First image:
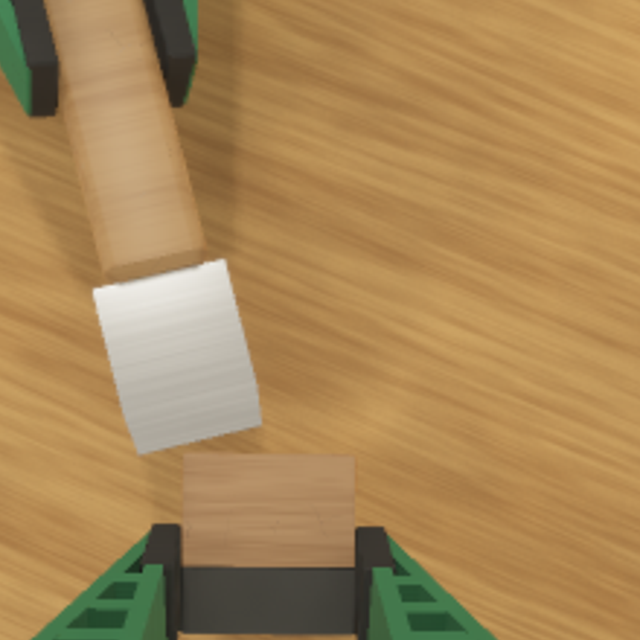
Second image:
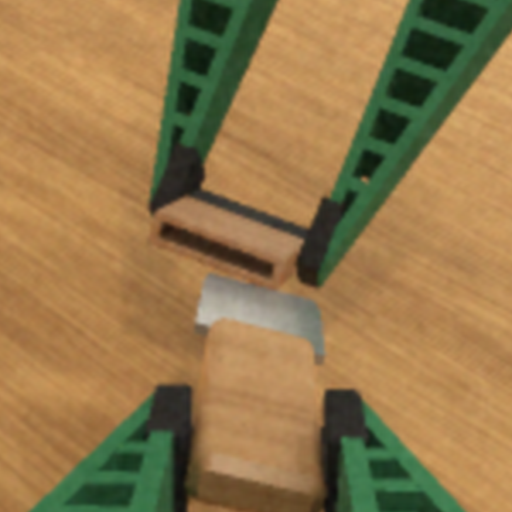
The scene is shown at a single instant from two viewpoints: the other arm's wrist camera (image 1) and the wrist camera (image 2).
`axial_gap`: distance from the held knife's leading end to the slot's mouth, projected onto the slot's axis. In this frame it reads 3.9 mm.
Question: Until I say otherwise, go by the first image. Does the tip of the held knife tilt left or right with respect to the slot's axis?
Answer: Right
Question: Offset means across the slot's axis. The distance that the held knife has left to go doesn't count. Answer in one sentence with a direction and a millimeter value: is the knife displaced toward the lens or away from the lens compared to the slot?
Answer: It is displaced 3.9 mm away from the lens.
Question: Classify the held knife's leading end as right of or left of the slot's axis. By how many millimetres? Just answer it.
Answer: 13.4 mm left
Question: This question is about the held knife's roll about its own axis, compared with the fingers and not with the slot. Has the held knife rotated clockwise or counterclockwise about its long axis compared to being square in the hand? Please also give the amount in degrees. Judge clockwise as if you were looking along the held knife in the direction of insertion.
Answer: 13° clockwise
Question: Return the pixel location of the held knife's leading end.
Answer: (200, 440)
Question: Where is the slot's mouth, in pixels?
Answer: (269, 457)
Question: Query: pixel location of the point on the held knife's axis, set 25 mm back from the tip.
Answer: (170, 320)
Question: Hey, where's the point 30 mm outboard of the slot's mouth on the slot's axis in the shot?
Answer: (270, 306)
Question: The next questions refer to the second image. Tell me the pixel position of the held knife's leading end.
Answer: (261, 289)
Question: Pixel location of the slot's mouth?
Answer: (216, 251)
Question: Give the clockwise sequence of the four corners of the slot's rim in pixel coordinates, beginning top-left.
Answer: (162, 221), (275, 264), (270, 280), (157, 237)
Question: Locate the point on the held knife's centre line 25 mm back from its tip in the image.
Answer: (260, 327)
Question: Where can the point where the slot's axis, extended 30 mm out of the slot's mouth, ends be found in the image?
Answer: (173, 280)
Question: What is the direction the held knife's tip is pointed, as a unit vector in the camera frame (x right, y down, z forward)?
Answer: [-0.02, -0.45, 0.89]
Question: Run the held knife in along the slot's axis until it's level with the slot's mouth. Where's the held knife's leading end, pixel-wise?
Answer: (265, 285)
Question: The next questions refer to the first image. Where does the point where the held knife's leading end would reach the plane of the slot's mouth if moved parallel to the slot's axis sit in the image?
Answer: (200, 460)
